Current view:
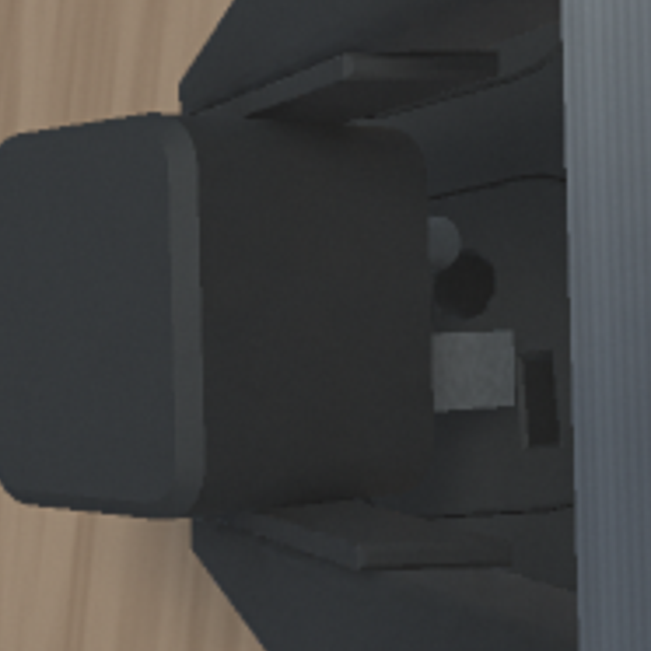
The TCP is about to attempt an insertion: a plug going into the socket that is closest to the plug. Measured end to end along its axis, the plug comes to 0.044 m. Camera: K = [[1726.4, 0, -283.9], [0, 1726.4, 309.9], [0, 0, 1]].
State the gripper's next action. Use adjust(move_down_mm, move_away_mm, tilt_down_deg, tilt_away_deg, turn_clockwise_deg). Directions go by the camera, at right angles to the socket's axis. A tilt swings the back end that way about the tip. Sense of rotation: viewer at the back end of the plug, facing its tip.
adjust(3.1, -1.5, -8, 0, -8)
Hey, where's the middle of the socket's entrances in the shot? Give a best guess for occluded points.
(465, 350)
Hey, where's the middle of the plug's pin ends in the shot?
(441, 309)
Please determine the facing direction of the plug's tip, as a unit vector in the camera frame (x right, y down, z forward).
[0.85, -0.01, 0.52]
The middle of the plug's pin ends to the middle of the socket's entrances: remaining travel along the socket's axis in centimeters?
0.24 cm
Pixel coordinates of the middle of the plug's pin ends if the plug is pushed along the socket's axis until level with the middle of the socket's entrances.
(458, 313)
